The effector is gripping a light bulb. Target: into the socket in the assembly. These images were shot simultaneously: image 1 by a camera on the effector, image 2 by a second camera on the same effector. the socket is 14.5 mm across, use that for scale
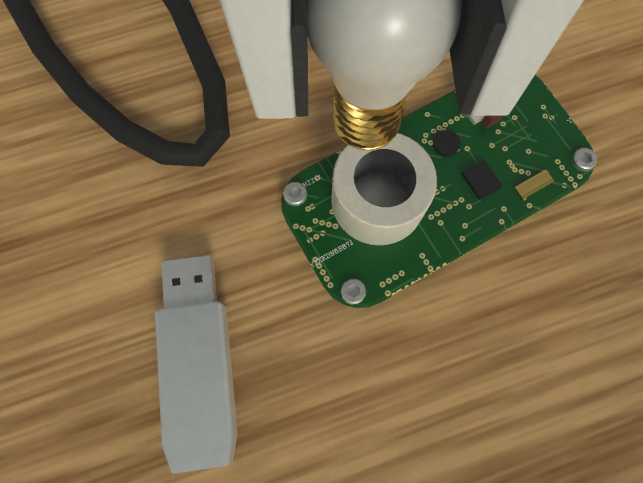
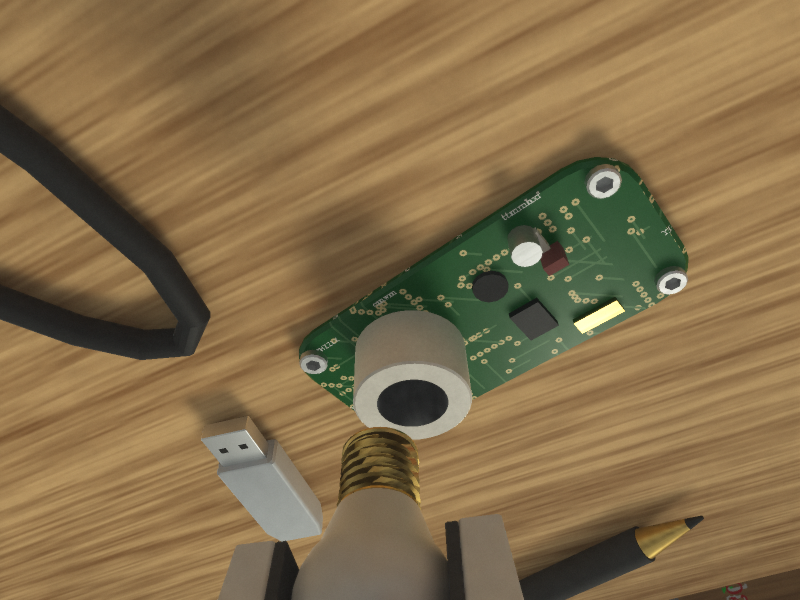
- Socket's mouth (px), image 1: (385, 177)
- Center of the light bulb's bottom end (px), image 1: (366, 123)
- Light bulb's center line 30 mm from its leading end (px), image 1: (382, 7)
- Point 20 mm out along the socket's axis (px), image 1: (397, 137)
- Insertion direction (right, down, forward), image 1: [-0.01, 0.26, 0.96]
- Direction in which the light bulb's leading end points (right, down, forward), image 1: [0.00, 0.37, 0.93]
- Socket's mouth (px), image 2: (412, 403)
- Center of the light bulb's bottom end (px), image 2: (380, 452)
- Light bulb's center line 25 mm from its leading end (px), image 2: (376, 578)
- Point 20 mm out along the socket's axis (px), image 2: (416, 489)
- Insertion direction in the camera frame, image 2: [-0.02, -0.65, 0.76]
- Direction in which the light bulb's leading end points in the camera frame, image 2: [0.00, -0.56, 0.83]
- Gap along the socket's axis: 15.2 mm
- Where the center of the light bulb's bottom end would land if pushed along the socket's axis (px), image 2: (380, 388)
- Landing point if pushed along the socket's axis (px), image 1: (360, 154)
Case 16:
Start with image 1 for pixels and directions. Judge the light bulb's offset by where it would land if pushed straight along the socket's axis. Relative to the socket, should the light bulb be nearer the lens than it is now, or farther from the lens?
Nearer
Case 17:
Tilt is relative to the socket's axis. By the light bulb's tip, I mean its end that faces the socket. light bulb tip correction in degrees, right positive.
-2
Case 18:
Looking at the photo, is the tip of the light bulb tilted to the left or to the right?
To the right.
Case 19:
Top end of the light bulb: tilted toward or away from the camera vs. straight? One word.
away
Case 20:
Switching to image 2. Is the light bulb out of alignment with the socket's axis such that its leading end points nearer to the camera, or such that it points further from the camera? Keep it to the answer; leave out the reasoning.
Further
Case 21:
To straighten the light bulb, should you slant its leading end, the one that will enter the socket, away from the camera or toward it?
toward
